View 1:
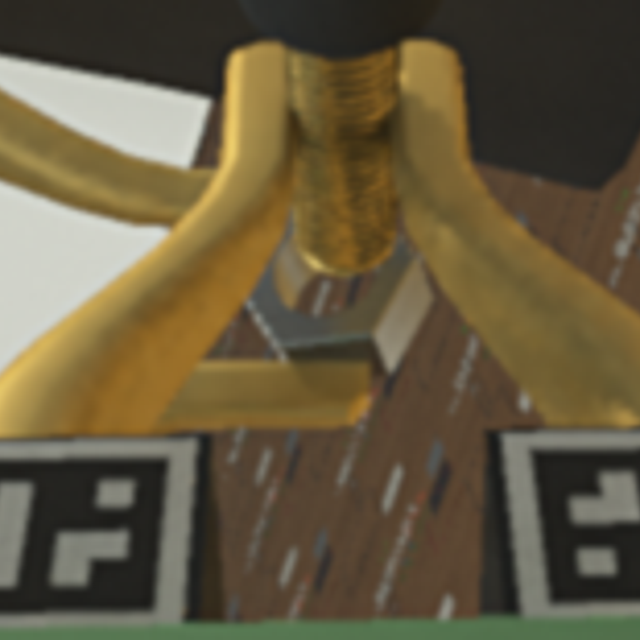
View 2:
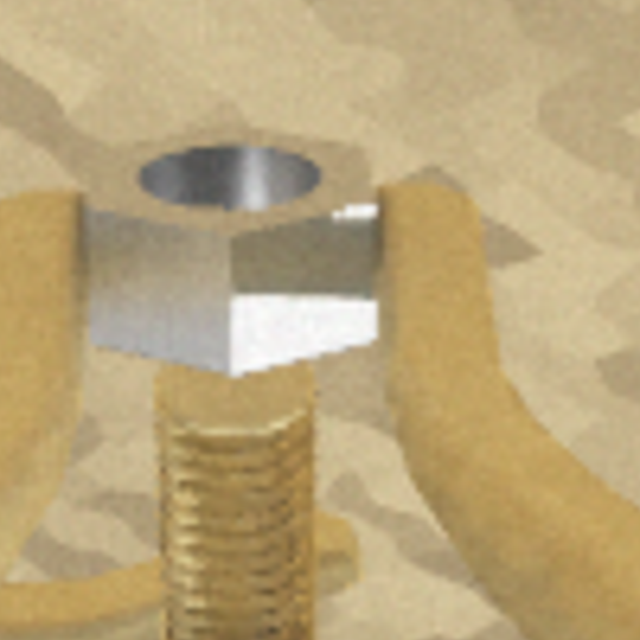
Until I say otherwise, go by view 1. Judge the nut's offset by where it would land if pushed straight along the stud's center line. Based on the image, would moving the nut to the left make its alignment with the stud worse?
Yes
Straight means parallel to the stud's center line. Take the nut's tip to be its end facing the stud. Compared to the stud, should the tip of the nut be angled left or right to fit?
Right.
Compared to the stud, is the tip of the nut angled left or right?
Left.
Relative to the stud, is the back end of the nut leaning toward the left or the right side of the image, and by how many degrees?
Toward the right side, 11.8 degrees
